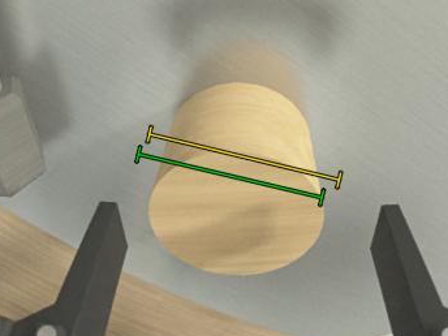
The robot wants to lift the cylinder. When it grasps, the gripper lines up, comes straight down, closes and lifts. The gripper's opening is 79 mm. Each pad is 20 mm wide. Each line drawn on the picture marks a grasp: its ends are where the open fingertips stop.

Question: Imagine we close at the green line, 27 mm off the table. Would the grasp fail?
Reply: No
